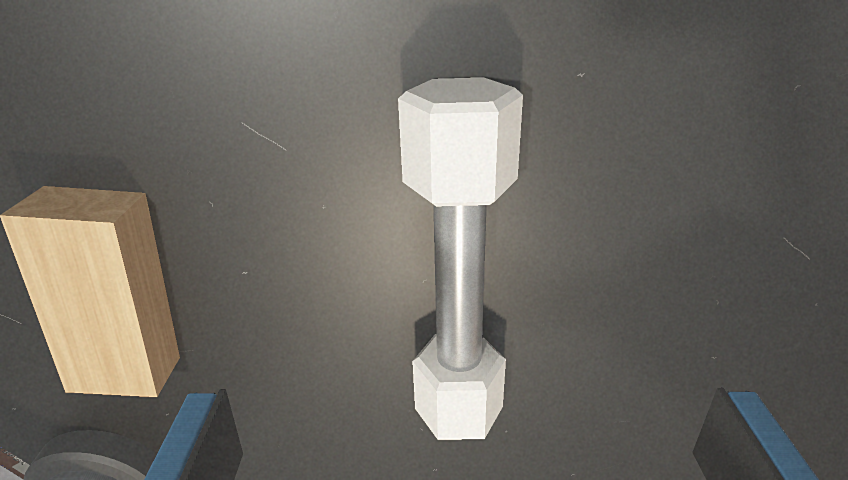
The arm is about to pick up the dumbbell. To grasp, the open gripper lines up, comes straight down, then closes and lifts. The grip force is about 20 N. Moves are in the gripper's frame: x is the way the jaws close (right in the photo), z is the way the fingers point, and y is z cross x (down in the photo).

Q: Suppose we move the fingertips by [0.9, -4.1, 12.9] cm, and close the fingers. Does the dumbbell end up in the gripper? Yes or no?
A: No
